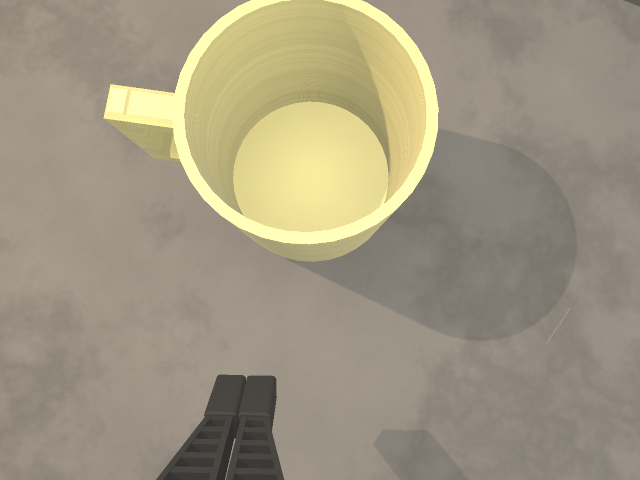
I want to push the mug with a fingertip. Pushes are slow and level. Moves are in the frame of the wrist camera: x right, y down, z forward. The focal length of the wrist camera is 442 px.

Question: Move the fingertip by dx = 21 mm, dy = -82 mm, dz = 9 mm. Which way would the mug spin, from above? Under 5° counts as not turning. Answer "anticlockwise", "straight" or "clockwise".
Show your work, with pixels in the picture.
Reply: The push goes from [247, 386] to [314, 130].
In the picture, it goes mostly up.
The center of mass is at [294, 155]. Projected to the push's height, it's at [289, 126].
The push's line passes right of the center of mass.
Pushing up, right of the center of mass, turns it counterclockwise.
Answer: anticlockwise
